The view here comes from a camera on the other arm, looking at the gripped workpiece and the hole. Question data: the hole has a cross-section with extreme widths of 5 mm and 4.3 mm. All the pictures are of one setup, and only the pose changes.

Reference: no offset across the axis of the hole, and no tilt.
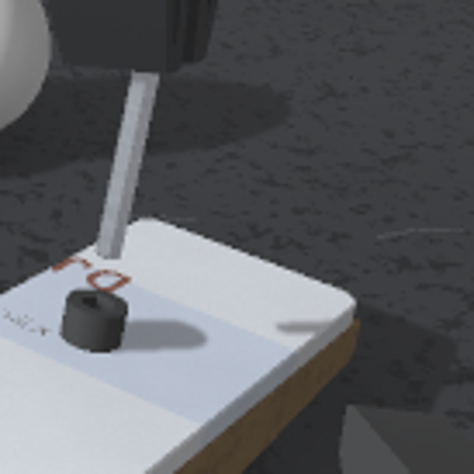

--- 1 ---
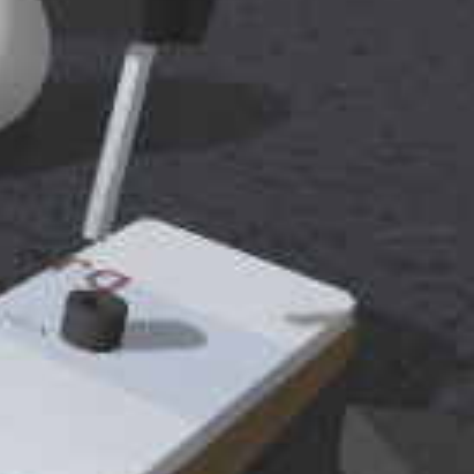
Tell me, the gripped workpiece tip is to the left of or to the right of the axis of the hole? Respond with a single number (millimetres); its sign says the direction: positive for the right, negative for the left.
-2.5
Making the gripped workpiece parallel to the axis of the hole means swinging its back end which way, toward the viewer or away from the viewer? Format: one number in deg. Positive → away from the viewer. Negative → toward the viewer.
-7
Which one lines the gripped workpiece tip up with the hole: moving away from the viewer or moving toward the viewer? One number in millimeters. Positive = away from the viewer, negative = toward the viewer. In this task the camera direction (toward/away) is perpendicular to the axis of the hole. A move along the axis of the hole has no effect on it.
-1.3
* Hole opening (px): x=97, y=302
